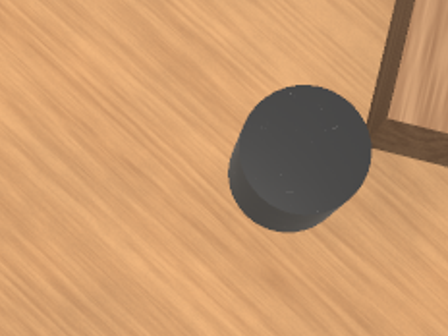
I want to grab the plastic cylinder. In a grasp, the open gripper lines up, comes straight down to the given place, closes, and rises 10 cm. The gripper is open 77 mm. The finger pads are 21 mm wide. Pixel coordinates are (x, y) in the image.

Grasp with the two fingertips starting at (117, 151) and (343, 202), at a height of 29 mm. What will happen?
A finger hits the plastic cylinder on the way in.
